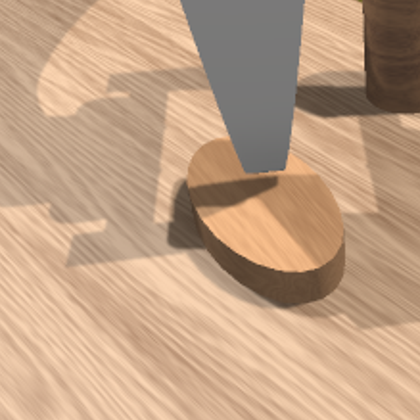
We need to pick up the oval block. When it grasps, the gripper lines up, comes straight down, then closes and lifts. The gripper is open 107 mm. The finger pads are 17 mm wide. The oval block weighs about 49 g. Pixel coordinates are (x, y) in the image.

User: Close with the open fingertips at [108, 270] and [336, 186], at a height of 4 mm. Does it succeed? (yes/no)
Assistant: yes
